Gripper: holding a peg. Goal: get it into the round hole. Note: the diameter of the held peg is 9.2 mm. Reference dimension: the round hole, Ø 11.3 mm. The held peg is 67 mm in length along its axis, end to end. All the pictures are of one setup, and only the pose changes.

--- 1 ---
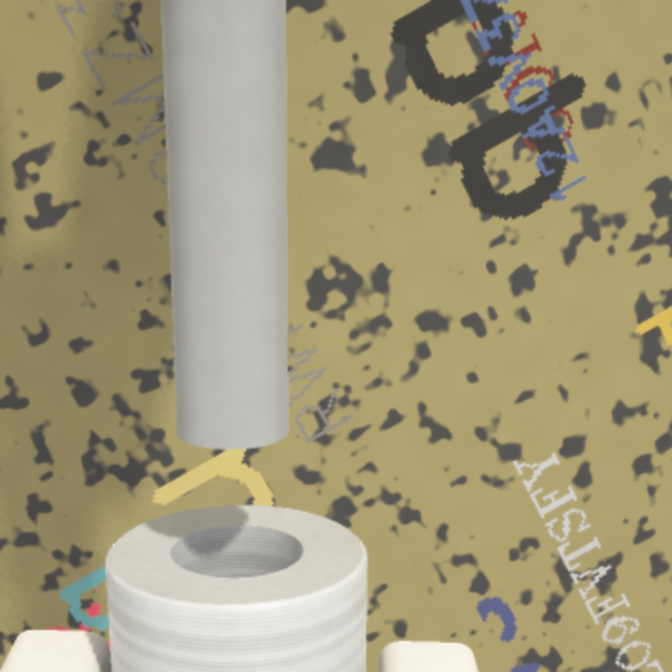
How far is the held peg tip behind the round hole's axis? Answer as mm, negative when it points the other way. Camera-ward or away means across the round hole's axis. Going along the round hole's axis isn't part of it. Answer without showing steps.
0.0
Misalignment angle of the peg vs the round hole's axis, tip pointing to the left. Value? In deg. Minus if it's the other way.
0
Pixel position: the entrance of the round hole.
(237, 550)
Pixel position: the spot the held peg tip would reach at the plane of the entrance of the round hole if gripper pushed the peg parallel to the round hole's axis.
(235, 550)

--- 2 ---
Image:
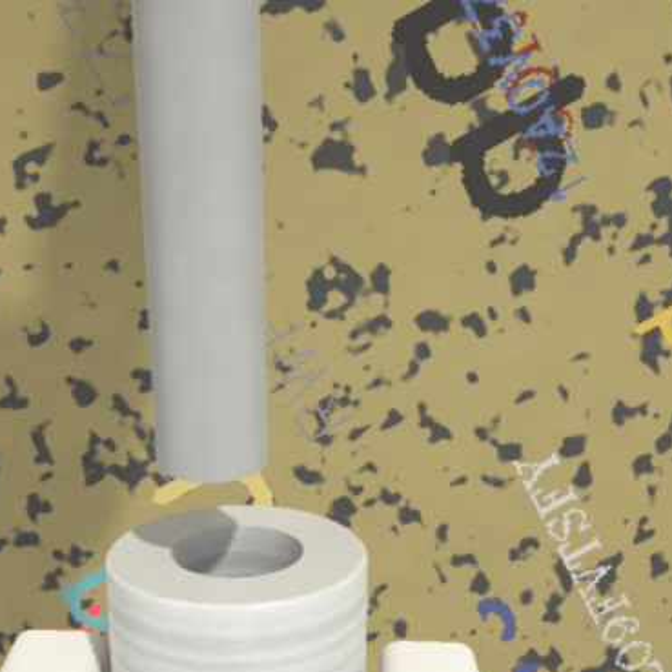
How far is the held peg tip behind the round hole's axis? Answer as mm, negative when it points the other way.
-0.2
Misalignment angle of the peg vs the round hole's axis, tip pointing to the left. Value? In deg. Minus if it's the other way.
0
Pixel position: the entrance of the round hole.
(237, 550)
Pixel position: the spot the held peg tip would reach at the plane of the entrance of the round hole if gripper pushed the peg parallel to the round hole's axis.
(215, 551)

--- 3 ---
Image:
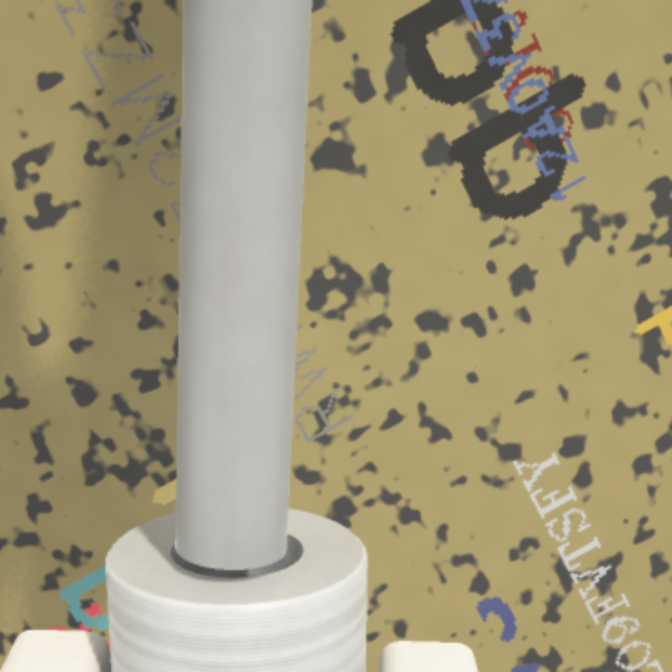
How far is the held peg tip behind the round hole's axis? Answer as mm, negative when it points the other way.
-2.8
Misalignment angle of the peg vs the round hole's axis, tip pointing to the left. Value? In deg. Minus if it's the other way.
3
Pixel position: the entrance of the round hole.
(237, 550)
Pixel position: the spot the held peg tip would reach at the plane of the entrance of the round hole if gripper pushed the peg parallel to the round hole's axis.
(231, 563)

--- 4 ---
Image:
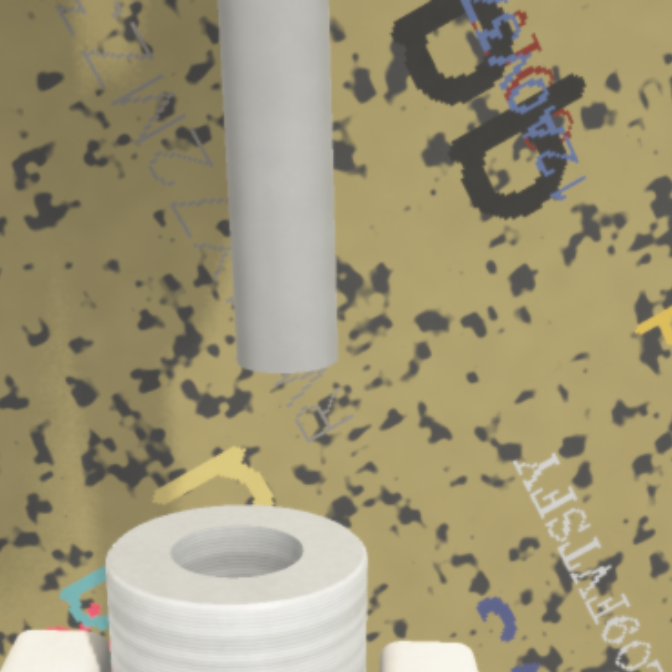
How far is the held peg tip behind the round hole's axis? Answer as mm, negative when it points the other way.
12.4
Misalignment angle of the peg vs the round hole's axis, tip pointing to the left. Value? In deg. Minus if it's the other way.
-2
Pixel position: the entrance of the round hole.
(237, 550)
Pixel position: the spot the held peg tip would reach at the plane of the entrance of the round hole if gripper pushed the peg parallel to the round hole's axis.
(288, 497)

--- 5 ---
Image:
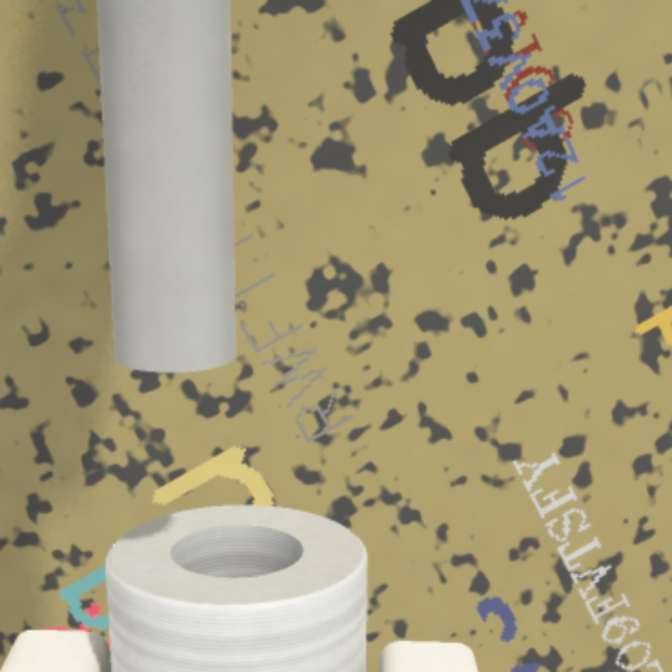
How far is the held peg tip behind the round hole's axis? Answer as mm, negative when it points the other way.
-5.3
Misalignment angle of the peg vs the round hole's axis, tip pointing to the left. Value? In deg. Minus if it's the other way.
0
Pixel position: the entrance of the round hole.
(237, 550)
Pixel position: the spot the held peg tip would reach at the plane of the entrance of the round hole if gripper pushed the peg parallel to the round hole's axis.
(183, 578)

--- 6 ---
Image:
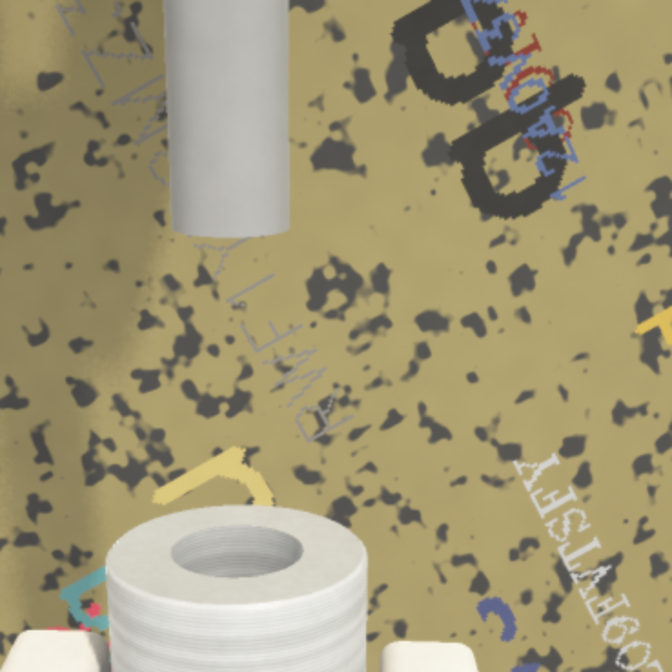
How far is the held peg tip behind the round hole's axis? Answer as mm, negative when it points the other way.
0.0
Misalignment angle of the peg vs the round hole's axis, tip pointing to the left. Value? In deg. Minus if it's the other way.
0
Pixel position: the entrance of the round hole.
(237, 550)
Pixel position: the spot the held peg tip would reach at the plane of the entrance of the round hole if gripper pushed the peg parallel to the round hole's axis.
(237, 550)
